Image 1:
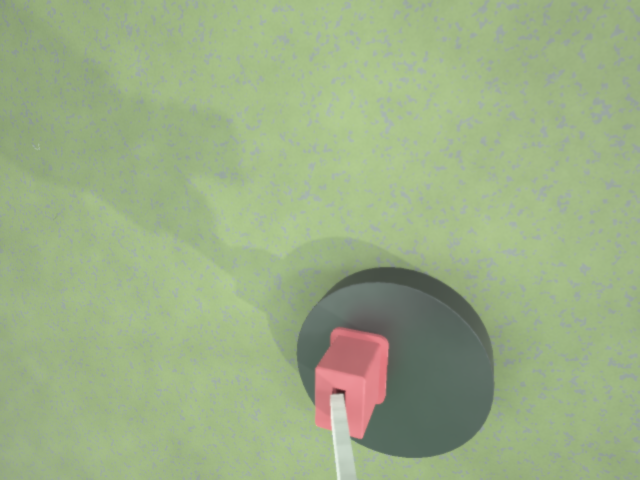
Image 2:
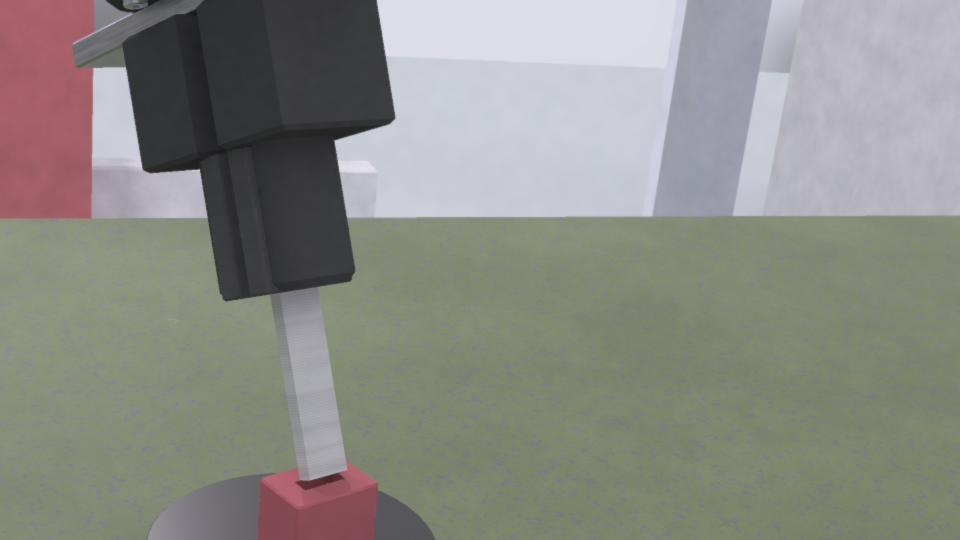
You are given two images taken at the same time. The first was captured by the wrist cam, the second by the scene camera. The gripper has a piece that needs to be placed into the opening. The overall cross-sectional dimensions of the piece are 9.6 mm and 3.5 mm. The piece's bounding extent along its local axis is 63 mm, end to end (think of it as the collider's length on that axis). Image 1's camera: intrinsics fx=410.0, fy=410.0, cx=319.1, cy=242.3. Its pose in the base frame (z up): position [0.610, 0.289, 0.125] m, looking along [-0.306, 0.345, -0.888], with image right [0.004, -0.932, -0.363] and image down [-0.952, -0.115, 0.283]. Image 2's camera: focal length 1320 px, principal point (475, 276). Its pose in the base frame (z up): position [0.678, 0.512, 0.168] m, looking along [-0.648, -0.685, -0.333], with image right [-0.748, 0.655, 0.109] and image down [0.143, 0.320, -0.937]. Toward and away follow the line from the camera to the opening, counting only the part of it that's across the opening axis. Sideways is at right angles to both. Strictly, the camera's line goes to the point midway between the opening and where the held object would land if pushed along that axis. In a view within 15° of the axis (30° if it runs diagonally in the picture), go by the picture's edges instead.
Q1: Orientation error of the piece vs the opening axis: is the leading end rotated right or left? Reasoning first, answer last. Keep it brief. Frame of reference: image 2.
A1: Leading end at (323, 474)
30 mm back along its center line: (300, 331)
If it were straight, that would be at (334, 341)
The difference has a component of 35.2 px left
At about 4.97 px/mm, that's 35.2 / 4.97 = 7.1 mm
Its rear end leans asin(7.1 / 30) = 14° that way, so its leading end points right
Final answer: Right
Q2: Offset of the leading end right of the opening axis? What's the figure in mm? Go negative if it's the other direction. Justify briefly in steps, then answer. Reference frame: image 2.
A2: Leading end at (323, 474), opening at (319, 480)
Gap along the axis ≈ 1.0 mm
Pushed straight in, it lands at (323, 479)
Its miss has a component of 3.5 px right
Scale that way ≈ 4.87 px/mm
Offset = 3.5 / 4.87 = 0.7 mm
Final answer: +0.7
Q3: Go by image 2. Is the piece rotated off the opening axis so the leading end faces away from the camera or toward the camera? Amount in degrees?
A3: Toward, 20°
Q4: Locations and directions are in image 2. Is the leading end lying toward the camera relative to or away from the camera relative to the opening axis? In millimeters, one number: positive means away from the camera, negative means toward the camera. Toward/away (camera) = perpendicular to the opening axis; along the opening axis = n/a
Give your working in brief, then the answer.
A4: Image 2: leading end at (323, 474), opening at (319, 480)
Image 1: leading end at (337, 408), opening at (338, 403)
Let g be the gap along the axis, d the offset away from image 2's camera, and s the offset to the right in image 2
s ≈ 0.7 mm
In image 2 it looks 1.1 mm out along the axis: 0.88 g + 0.48 d = 1.1
In image 1 it looks 0.2 mm across the axis (right is positive): 0.96 d - 0.28 s = 0.2
Solving: g = 1.0 mm, d = 0.4 mm
Final answer: +0.4
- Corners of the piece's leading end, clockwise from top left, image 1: (330, 394), (343, 394), (343, 422), (331, 423)
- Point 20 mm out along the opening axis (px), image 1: (311, 457)
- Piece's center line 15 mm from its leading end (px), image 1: (343, 452)
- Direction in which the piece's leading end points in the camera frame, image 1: [-0.05, -0.32, 0.95]
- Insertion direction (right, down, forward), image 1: [0.36, -0.28, 0.89]
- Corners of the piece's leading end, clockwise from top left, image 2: (300, 480), (337, 469), (347, 469), (310, 480)
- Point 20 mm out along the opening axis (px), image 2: (326, 392)
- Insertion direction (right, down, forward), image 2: [-0.11, 0.94, 0.33]
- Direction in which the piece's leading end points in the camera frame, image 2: [0.16, 0.99, 0.01]
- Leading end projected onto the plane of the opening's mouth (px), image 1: (338, 406)
